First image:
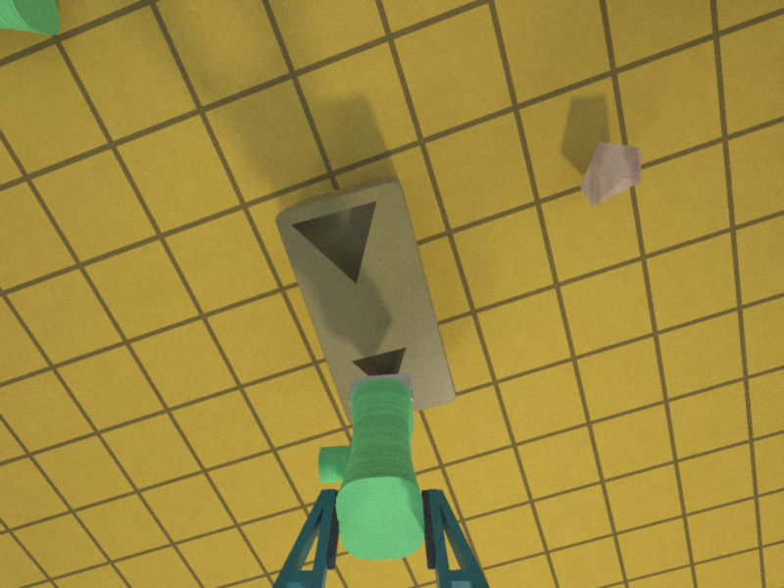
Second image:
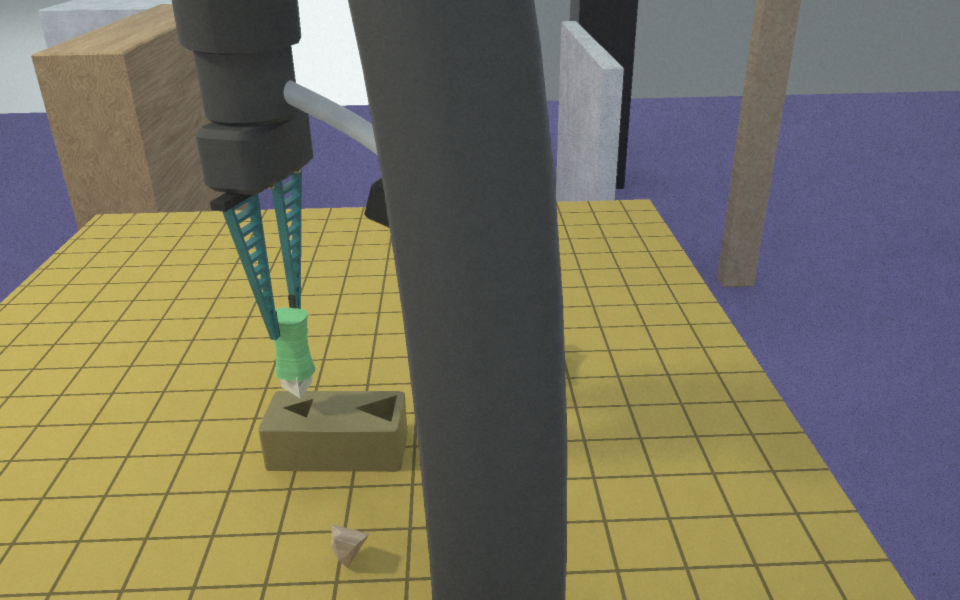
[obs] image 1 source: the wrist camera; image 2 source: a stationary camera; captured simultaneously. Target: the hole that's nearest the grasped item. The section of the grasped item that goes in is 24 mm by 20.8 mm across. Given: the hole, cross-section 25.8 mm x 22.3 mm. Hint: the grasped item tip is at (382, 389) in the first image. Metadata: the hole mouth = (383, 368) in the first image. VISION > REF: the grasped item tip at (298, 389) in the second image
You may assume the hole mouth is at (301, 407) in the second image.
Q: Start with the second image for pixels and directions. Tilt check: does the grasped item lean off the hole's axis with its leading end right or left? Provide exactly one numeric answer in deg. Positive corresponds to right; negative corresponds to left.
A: 0
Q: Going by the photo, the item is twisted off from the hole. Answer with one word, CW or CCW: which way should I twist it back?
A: CCW
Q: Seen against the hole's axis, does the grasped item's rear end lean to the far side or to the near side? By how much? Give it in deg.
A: 0°
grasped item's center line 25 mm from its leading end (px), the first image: (382, 427)
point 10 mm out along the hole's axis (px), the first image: (382, 379)
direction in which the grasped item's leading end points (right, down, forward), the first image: [-0.02, -0.32, 0.95]
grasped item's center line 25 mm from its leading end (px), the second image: (294, 361)
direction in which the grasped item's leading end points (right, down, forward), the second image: [0.02, 0.89, 0.46]
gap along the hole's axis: 17.3 mm
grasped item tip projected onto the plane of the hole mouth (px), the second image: (301, 407)
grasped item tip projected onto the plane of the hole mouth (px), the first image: (383, 368)
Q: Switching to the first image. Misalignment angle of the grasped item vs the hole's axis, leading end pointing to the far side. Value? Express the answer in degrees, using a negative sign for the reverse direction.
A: 0
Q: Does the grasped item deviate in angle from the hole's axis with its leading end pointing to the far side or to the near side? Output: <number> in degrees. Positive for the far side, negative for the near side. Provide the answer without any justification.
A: 0
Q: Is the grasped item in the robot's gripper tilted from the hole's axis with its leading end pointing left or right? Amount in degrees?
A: 0°
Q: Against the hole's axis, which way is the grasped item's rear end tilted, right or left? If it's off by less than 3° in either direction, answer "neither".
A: neither
